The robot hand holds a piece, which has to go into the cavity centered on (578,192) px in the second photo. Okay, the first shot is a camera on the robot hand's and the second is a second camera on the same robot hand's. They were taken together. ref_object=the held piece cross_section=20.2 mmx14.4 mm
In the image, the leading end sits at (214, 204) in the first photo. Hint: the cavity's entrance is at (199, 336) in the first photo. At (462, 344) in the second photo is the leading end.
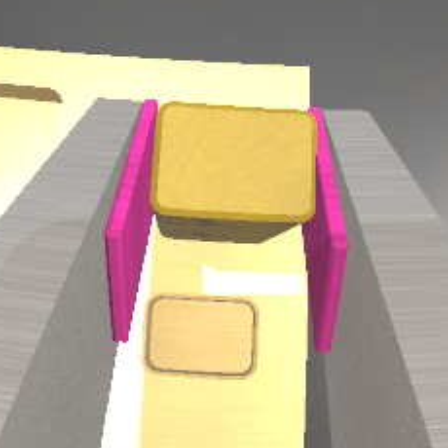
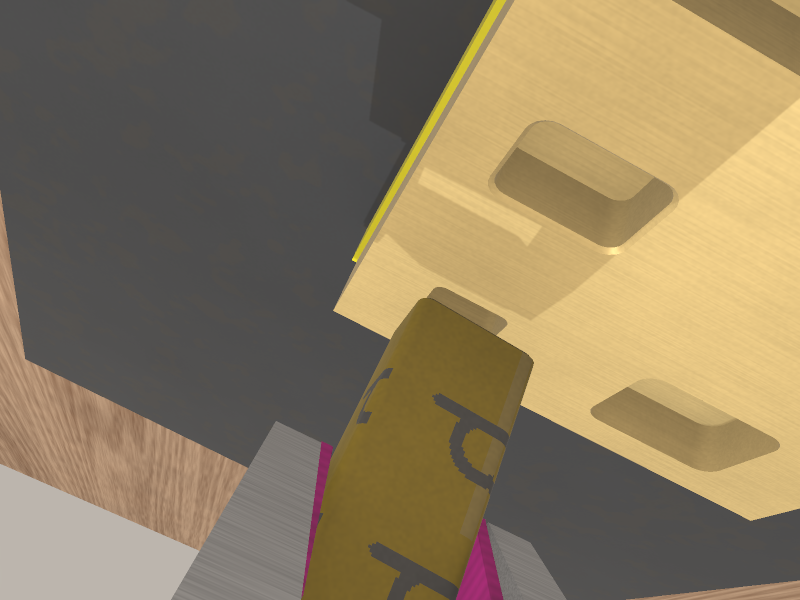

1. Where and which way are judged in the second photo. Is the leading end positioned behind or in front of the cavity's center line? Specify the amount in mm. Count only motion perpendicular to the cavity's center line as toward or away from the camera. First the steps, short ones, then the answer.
Leading end at (462, 344), cavity at (578, 192)
Gap along the axis ≈ 15.0 mm
Pushed straight in, it lands at (487, 273)
Its miss has a component of 102.1 px away from the viewer
Scale that way ≈ 4.3 px/mm
Offset = 102.1 / 4.3 = 23.7 mm
=> 23.7 mm behind
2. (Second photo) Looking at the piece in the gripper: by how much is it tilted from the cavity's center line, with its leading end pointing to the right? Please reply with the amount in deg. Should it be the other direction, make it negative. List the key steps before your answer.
Leading end at (462, 344)
30 mm back along its center line: (391, 514)
If it were straight, that would be at (400, 524)
The difference has a component of 10.3 px to the left
At about 7.49 px/mm, that's 10.3 / 7.49 = 1.4 mm
Its rear end leans asin(1.4 / 30) = 3° that way, so its leading end points to the right
=> 3
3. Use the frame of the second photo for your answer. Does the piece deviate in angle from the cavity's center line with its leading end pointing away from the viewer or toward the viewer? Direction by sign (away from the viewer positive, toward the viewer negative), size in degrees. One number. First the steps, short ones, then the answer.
If it were straight, the piece would be seen about 59° from end-on
It's seen about 54° from end-on
Its rear end leans 59 - 54 = 5° toward the viewer, so its leading end points away from the viewer
=> 5
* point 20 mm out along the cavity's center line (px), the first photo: (196, 338)
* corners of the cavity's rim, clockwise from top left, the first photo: (148, 295), (255, 301), (253, 377), (143, 370)
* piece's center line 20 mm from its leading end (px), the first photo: (221, 190)
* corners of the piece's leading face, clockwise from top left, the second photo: (427, 295), (532, 356), (494, 389), (398, 333)
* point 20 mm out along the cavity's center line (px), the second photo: (547, 304)
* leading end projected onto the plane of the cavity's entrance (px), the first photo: (215, 216)
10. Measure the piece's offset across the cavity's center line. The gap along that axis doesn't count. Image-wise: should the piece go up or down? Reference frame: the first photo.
Down
